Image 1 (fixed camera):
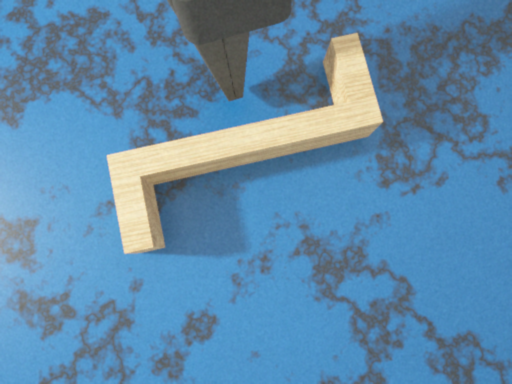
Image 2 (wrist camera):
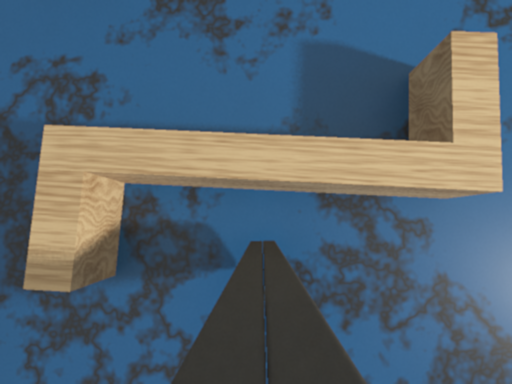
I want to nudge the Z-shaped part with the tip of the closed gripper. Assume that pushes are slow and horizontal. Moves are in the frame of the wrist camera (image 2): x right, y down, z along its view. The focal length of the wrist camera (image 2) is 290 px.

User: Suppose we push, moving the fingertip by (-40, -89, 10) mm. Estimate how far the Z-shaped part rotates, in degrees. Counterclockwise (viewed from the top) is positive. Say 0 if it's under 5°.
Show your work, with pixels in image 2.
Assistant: The push goes from (263, 258) to (173, 56).
In image 2, it goes mostly up.
The center of mass is at (266, 165).
The push's line passes left of the center of mass.
Pushing up, left of the center of mass, turns it clockwise.
Answer: -31

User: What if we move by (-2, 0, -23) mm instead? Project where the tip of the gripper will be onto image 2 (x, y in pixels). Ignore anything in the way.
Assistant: (258, 274)
